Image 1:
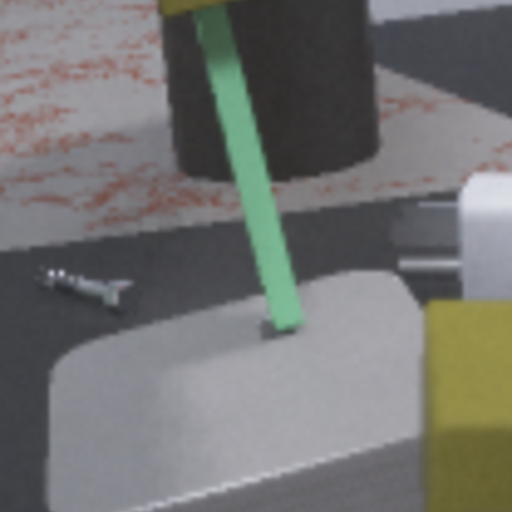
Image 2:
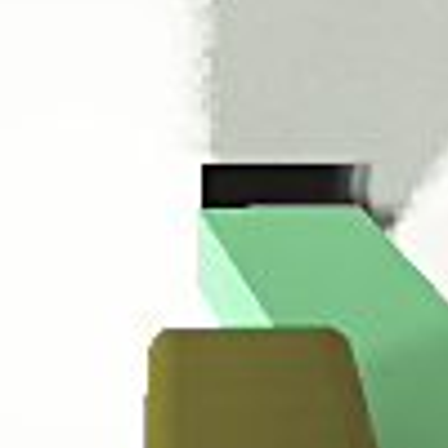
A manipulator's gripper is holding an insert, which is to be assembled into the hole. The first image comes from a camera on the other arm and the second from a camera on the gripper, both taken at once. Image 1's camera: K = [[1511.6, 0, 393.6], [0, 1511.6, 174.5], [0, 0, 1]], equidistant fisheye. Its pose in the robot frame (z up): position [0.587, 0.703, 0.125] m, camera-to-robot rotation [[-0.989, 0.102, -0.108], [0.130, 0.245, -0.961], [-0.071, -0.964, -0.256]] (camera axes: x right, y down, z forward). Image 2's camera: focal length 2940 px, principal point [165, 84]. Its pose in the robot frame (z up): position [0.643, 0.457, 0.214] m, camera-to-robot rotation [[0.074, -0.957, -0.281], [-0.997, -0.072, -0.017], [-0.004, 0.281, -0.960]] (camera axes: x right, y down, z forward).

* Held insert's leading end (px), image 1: [287, 321]
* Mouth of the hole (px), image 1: [275, 327]
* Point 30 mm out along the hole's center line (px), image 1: [235, 172]
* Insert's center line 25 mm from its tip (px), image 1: [253, 189]
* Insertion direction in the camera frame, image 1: [0.21, 0.94, 0.28]
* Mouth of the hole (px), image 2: [285, 206]
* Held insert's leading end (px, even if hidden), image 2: [276, 243]
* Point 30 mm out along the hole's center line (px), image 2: [305, 304]
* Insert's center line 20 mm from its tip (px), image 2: [325, 309]
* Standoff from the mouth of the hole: 1 mm
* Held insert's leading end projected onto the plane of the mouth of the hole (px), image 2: [275, 241]
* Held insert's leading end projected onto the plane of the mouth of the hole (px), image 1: [288, 325]

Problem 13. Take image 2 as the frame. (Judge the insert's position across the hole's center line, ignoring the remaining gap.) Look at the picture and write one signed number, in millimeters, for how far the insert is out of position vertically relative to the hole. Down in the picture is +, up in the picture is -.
+2 mm

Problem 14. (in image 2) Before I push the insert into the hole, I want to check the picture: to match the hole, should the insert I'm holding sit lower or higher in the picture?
higher

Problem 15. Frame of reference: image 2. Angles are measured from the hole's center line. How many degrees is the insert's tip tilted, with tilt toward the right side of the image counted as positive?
-6°

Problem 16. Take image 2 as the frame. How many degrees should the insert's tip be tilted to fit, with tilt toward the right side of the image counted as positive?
6°

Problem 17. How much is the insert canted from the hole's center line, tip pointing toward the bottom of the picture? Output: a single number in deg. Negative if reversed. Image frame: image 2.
0

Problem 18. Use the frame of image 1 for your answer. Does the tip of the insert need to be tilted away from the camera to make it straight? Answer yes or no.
yes

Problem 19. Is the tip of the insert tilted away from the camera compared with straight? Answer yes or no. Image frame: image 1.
no

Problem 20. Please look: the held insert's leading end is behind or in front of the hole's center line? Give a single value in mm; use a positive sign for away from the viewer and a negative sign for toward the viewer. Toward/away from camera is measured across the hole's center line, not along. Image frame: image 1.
-1

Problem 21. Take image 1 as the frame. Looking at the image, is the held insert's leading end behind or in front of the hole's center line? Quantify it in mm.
In front, 1 mm
